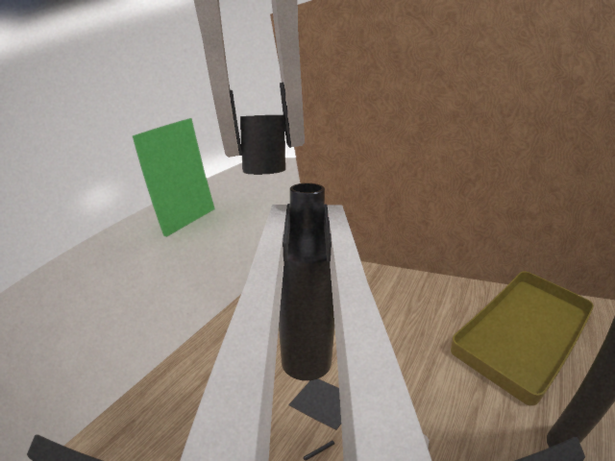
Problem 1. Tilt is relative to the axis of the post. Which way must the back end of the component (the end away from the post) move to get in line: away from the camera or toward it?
Toward it
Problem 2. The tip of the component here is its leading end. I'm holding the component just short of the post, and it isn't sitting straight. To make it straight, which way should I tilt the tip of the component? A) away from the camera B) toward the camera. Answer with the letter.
A
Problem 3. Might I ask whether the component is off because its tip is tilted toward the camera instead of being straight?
Yes
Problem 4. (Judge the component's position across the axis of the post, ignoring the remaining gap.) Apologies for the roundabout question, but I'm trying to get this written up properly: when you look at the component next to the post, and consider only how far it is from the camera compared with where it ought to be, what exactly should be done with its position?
Move it closer to the camera
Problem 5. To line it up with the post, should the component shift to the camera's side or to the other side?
the camera's side
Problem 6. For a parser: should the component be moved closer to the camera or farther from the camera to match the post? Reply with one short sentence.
It should be moved closer to the camera.
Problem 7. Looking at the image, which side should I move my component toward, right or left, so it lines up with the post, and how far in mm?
Right, 18 mm
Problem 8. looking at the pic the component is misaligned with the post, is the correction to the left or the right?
to the right
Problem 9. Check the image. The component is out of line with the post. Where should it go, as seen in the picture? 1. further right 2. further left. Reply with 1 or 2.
1
